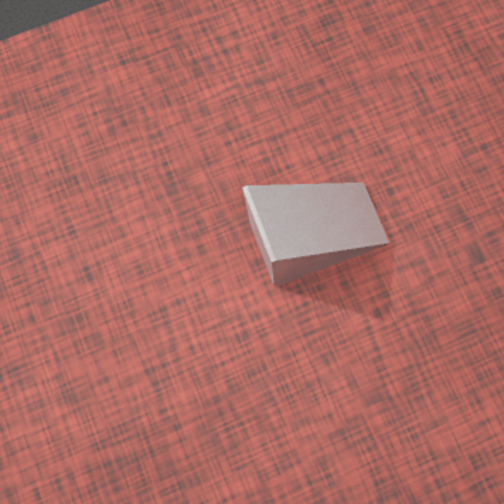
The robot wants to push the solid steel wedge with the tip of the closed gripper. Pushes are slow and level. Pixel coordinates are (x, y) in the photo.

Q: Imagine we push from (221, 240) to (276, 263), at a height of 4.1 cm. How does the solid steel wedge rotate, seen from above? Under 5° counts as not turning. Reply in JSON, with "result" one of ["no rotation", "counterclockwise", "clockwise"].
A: {"result": "counterclockwise"}
